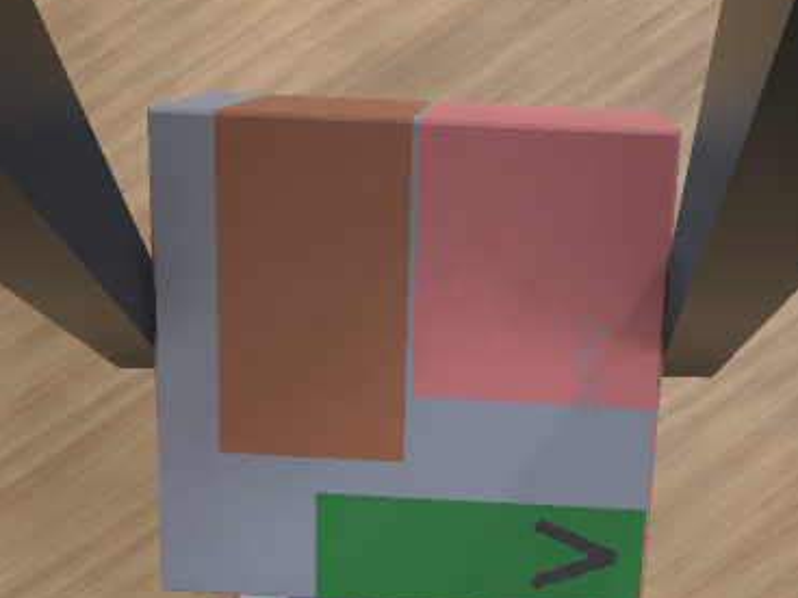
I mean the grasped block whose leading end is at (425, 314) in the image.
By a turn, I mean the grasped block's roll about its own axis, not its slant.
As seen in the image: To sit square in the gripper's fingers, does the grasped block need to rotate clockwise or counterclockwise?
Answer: counterclockwise

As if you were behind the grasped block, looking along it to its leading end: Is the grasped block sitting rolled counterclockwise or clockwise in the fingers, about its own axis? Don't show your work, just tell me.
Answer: clockwise
